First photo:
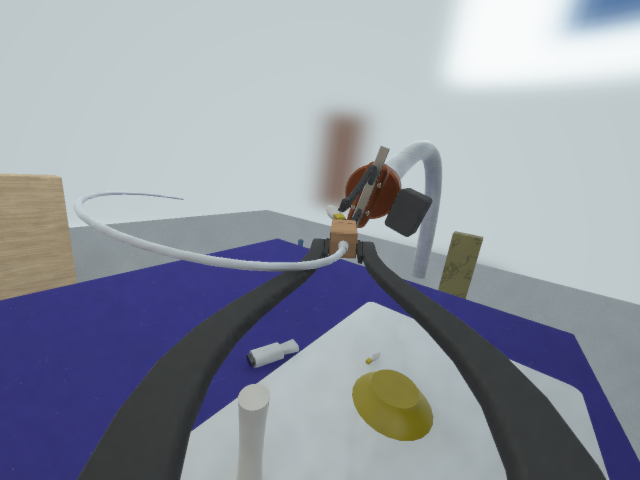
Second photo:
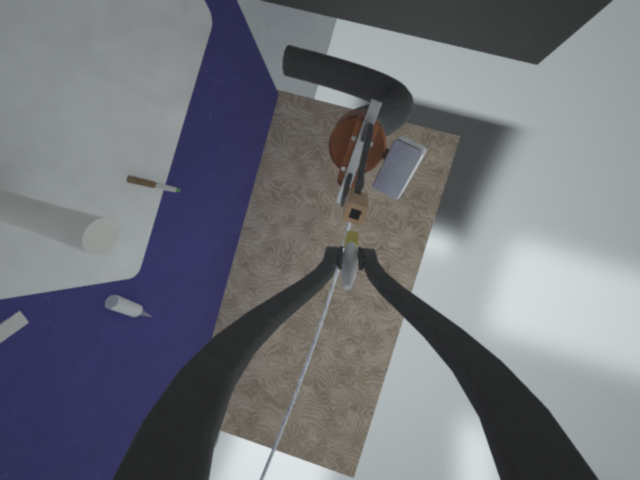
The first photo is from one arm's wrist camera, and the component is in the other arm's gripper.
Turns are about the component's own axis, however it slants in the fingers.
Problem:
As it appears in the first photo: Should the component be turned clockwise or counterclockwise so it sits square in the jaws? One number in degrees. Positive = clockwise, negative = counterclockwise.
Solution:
15

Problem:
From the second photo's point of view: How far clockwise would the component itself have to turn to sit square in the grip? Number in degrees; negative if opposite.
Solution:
-15
